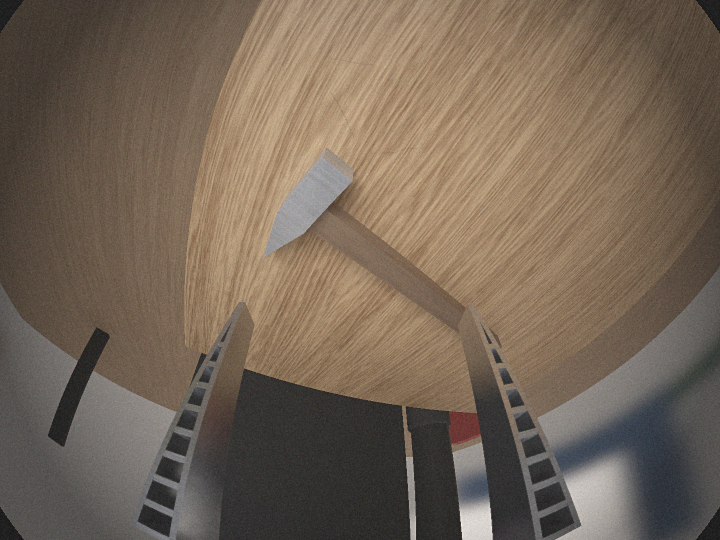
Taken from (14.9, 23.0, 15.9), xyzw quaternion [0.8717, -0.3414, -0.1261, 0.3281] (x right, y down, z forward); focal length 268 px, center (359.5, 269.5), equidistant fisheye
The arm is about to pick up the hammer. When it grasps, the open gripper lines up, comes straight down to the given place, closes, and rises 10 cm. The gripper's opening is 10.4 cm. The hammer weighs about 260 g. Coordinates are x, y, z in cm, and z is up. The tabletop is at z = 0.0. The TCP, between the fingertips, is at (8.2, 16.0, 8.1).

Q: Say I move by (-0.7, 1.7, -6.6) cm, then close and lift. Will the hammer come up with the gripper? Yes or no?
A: Yes
